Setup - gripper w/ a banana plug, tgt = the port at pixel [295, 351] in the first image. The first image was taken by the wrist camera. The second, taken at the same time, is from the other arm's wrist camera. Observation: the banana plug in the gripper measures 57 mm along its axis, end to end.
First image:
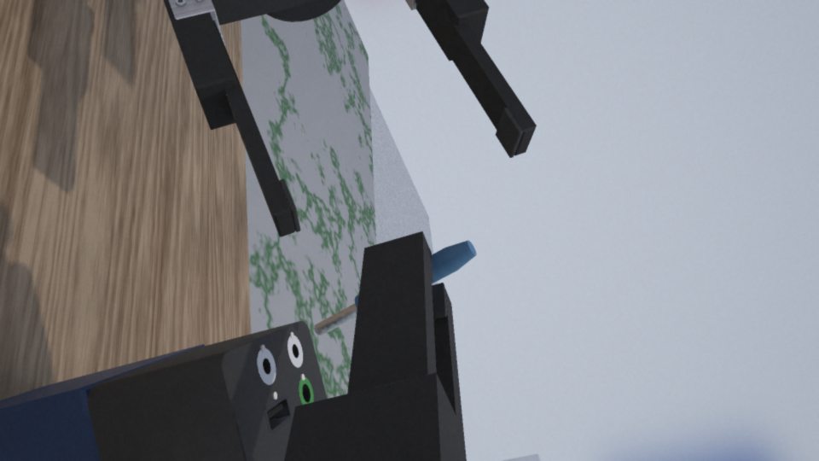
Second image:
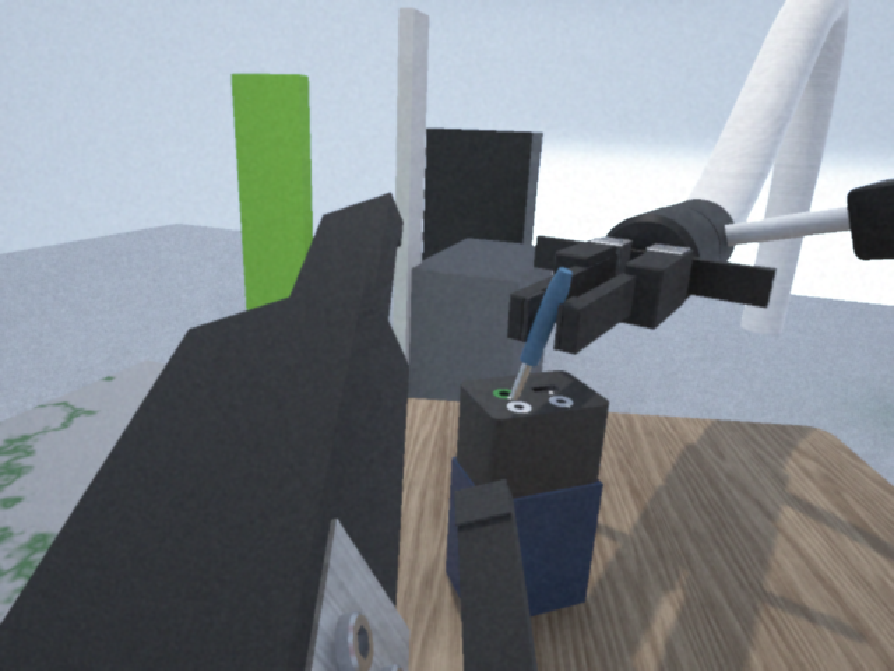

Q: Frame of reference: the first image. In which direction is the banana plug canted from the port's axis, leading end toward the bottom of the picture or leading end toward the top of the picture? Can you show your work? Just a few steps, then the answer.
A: Leading end at (317, 330)
50 mm back along its center line: (450, 259)
If it were straight, that would be at (469, 291)
The difference has a component of 34.4 px toward the top of the picture
At about 3.4 px/mm, that's 34.4 / 3.4 = 10.1 mm
Its back end leans asin(10.1 / 50) = 12° that way, so its leading end points toward the bottom of the picture
So: Down

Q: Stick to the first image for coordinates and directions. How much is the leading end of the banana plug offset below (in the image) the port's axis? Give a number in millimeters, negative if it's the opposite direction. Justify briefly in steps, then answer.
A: Leading end at (317, 330), port at (295, 351)
Gap along the axis ≈ 6.6 mm
Pushed straight in, it lands at (298, 335)
Its miss has a component of 14.4 px toward the top of the picture
Scale that way ≈ 3.2 px/mm
Offset = 14.4 / 3.2 = 4.5 mm
So: -4.5

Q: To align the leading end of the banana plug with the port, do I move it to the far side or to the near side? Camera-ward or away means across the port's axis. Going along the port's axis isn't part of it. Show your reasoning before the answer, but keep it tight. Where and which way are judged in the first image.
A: The first image: leading end at (317, 330), port at (295, 351)
The second image: leading end at (513, 398), port at (519, 407)
Let g be the gap along the axis, d the offset away from the first image's camera, and s the offset downward in the first image
s ≈ -4.5 mm
In the first image it looks 8.0 mm out along the axis: 0.91 g + 0.42 d + 0.01 s = 8.0
In the second image it looks -2.4 mm across the axis (right is positive): -0.91 d - 0.42 s = -2.4
Solving: g = 6.7 mm, d = 4.7 mm
So: Near side

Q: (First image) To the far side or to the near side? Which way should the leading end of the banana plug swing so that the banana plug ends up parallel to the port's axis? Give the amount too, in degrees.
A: Near side, 11°

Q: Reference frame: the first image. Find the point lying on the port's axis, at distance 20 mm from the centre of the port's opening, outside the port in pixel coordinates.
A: (355, 336)

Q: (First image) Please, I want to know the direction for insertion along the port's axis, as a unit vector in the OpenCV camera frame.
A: [-0.95, 0.27, 0.19]

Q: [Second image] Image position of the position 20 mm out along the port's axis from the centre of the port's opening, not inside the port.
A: (523, 362)

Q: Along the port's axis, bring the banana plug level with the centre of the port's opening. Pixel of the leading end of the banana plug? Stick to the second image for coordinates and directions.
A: (512, 412)

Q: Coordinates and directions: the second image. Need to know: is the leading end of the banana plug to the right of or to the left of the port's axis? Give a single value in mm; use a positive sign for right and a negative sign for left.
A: -2.4
